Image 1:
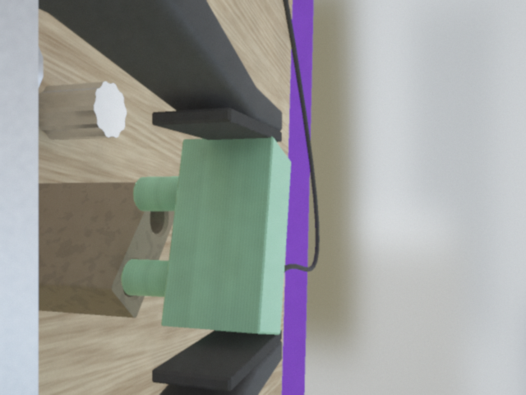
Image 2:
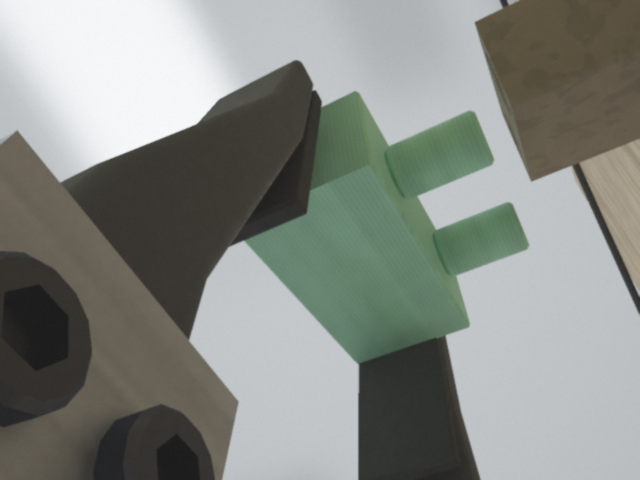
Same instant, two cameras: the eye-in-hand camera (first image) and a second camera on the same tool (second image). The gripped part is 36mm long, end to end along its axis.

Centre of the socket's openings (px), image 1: (147, 246)
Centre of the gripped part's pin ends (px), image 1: (135, 234)
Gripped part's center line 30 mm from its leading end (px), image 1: (251, 236)
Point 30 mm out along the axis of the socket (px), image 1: (251, 250)
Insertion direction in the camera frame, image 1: [-0.96, 0.00, 0.29]
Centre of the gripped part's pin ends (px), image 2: (504, 183)
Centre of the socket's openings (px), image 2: (506, 112)
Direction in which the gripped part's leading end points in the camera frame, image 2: [0.88, -0.36, -0.29]
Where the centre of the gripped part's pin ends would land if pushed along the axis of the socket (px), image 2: (534, 171)
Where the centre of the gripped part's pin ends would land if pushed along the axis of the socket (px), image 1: (118, 234)
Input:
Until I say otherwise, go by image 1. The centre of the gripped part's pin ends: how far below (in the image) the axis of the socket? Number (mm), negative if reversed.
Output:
-3
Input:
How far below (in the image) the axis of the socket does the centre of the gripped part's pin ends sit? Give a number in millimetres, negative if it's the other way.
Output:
-3
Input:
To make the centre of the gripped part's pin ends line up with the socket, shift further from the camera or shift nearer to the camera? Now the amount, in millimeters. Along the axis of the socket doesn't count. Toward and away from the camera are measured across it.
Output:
Further, 14 mm
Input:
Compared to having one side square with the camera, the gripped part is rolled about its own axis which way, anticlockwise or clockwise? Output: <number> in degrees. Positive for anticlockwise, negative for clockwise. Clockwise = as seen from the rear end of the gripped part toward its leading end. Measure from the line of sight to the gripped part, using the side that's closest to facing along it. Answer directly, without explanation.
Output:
-10
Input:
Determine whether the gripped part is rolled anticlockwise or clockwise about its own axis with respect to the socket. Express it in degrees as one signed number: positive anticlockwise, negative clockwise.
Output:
+26
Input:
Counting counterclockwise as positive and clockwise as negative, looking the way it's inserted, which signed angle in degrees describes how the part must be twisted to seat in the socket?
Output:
-26°
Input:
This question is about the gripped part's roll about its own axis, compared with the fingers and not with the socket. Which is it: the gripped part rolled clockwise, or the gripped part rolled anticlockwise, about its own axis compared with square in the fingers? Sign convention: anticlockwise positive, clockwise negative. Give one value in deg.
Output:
-15
